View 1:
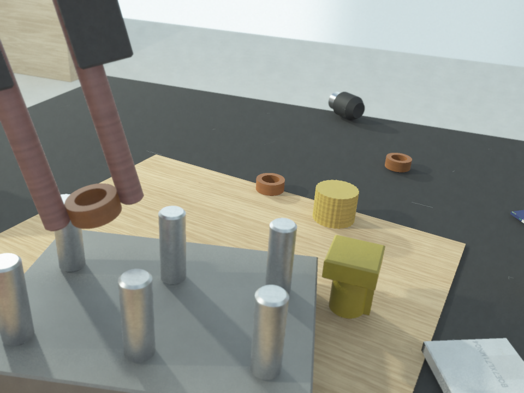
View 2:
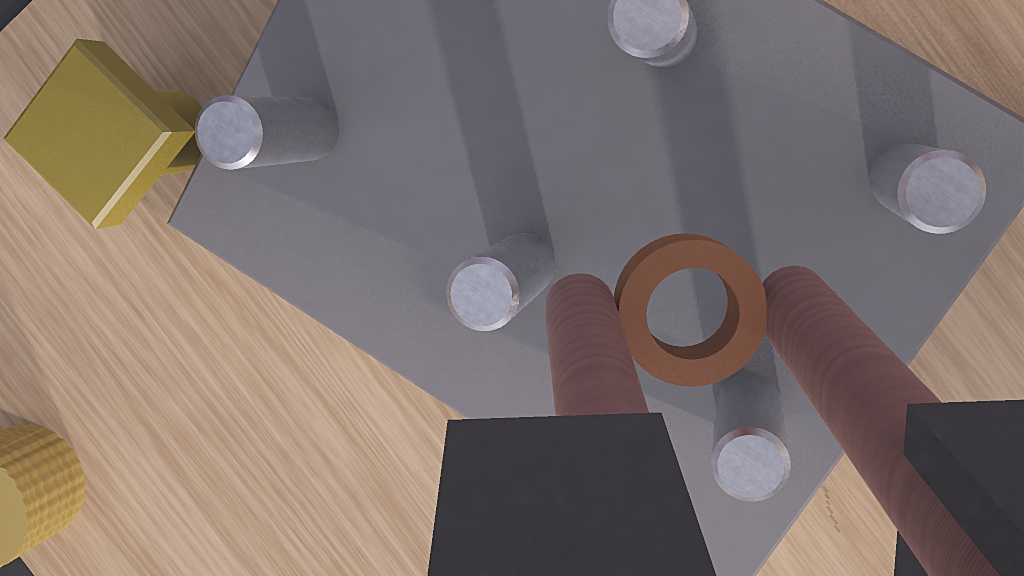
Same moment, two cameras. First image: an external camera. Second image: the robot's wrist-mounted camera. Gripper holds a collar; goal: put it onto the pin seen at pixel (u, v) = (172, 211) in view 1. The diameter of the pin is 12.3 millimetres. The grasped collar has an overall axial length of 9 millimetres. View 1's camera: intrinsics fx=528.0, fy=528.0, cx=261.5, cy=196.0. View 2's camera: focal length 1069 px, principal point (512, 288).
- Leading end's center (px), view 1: (96, 214)
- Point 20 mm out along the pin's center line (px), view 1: (171, 170)
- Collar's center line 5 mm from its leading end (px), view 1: (93, 204)
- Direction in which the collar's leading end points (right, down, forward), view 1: [0.13, 0.84, 0.53]
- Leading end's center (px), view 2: (683, 303)
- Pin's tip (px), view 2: (481, 295)
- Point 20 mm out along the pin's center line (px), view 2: (448, 318)
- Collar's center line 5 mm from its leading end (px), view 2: (688, 309)
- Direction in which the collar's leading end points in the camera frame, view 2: [0.00, -0.16, 0.99]
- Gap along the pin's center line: 4.4 mm
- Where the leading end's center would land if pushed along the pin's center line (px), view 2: (684, 298)
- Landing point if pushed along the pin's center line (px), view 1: (97, 223)

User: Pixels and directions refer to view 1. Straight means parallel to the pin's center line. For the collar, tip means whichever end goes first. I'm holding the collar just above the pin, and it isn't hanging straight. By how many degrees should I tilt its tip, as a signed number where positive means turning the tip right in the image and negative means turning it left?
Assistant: -11.5°

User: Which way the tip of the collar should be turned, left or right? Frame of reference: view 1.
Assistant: It should be turned to the left.

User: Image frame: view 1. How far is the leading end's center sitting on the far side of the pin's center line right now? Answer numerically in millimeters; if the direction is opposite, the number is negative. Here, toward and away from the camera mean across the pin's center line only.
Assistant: -6.5

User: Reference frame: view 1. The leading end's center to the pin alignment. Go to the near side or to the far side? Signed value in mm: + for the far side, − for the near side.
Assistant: 6.5
